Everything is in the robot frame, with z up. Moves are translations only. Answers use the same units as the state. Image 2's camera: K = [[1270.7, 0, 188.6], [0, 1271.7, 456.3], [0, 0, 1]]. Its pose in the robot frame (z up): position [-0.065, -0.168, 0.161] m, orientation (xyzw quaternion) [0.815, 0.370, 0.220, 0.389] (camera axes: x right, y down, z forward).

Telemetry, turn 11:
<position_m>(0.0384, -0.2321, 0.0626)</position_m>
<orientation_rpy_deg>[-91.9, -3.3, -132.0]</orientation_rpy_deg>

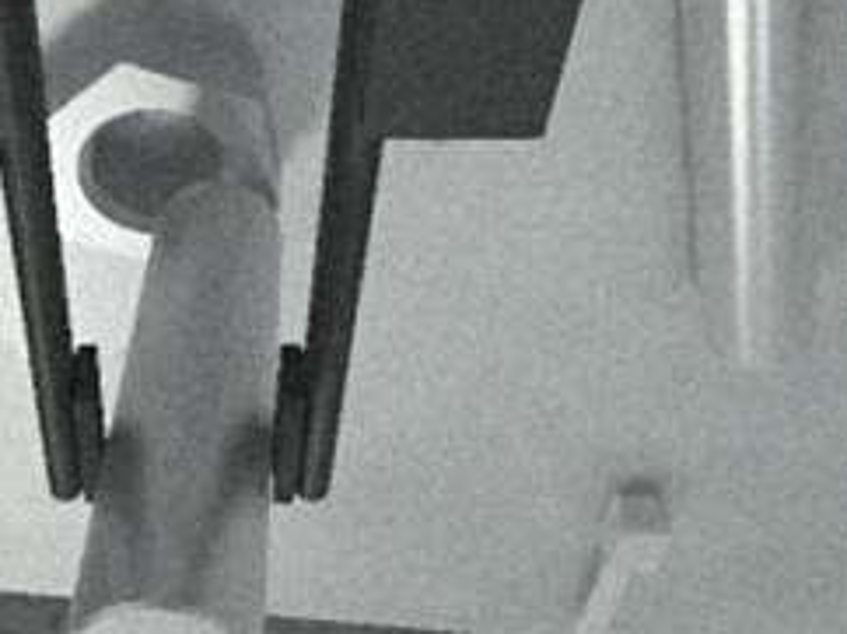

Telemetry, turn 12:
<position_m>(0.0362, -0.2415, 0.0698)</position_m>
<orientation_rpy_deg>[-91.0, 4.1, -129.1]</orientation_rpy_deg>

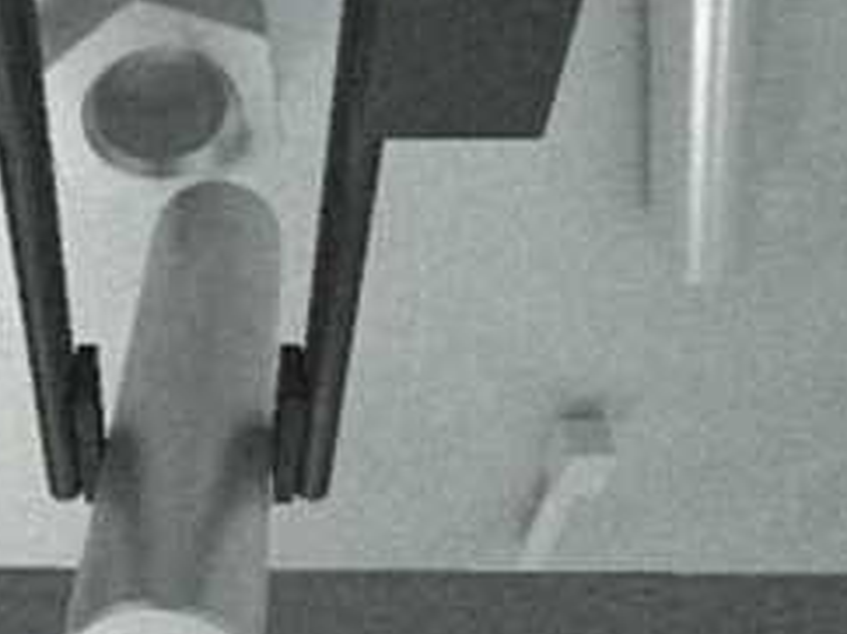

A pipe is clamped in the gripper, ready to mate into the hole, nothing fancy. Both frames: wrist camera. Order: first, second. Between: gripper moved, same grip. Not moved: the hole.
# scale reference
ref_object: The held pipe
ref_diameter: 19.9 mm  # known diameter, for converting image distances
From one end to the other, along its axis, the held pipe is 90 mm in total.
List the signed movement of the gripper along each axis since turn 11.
(-0.0022, -0.0094, 0.0072)

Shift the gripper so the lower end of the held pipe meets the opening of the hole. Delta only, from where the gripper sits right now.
(-0.0161, 0.0031, -0.0117)

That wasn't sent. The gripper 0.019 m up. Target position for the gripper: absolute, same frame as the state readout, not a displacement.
(0.0362, -0.2415, 0.0888)

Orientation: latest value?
[-91.0, 4.1, -129.1]
